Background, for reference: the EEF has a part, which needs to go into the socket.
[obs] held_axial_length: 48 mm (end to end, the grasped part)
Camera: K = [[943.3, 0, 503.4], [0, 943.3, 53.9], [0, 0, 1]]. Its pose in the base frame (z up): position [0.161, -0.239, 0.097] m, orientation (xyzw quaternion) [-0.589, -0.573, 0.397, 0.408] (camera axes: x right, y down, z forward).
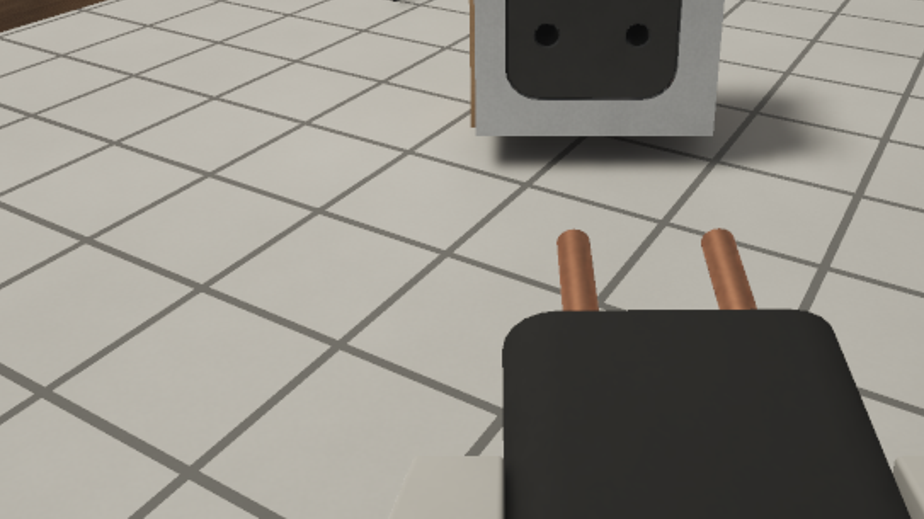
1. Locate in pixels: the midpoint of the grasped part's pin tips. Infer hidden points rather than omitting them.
[644, 238]
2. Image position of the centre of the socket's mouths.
[592, 35]
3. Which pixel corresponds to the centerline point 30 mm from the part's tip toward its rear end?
[684, 432]
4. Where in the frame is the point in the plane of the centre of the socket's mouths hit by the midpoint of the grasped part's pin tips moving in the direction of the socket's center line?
[591, 39]
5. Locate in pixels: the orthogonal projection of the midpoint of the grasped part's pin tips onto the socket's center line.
[646, 232]
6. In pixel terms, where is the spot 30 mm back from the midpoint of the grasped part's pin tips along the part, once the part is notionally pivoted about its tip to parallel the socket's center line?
[686, 395]
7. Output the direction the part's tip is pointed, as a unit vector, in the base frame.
[-0.99, 0.02, 0.17]
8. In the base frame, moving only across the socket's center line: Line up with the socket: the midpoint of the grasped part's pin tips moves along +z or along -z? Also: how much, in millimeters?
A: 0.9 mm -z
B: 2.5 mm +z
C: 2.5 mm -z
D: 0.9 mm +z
D
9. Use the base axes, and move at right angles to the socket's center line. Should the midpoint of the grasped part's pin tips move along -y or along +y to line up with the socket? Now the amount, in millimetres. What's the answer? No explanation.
+y, 0.1 mm
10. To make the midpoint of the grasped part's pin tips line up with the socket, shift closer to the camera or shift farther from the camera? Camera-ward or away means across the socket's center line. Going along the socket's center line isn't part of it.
Closer
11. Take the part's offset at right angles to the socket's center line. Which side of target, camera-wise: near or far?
Far.
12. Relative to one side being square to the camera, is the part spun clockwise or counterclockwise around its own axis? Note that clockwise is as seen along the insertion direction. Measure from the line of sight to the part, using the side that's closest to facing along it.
Clockwise
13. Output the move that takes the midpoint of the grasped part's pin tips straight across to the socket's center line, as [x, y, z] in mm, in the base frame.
[0.0, 0.1, 0.9]
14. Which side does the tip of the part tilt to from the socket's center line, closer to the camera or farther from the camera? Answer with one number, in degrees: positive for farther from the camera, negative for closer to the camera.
-10
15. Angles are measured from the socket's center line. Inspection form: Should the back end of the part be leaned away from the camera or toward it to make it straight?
The back end should be leaned 10° toward the camera.
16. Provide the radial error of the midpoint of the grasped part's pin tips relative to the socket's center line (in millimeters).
0.9 mm
